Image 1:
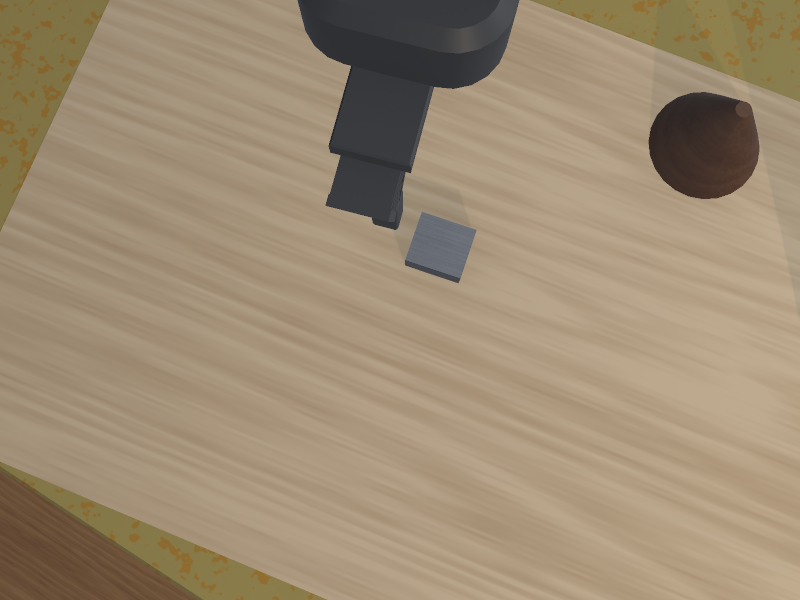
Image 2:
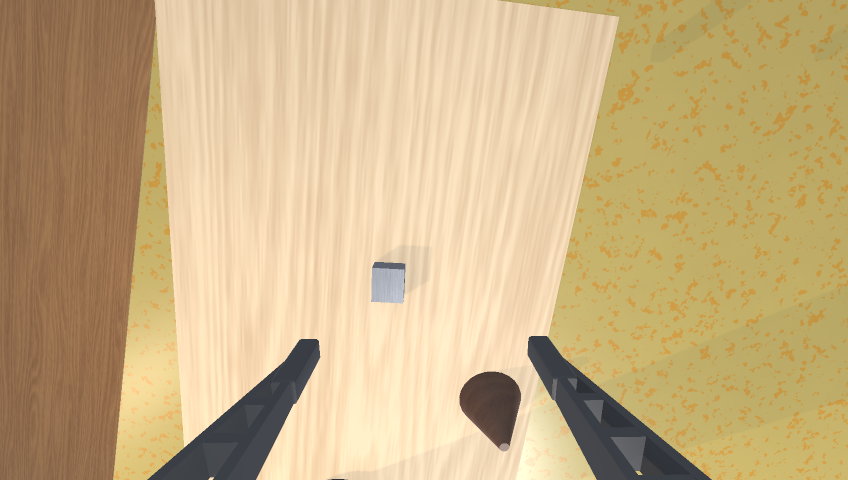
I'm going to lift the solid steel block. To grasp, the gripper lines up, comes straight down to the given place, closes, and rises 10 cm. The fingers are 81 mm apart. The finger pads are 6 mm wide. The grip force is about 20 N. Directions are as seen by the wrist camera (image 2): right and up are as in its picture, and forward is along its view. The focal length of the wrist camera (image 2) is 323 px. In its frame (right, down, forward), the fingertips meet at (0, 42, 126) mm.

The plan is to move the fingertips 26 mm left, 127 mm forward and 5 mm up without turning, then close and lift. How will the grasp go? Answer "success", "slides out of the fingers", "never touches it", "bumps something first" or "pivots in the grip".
success

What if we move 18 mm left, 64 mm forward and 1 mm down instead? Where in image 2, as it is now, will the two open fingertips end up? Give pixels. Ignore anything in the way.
(325, 314) and (462, 312)

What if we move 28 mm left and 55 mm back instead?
(109, 433) and (480, 428)
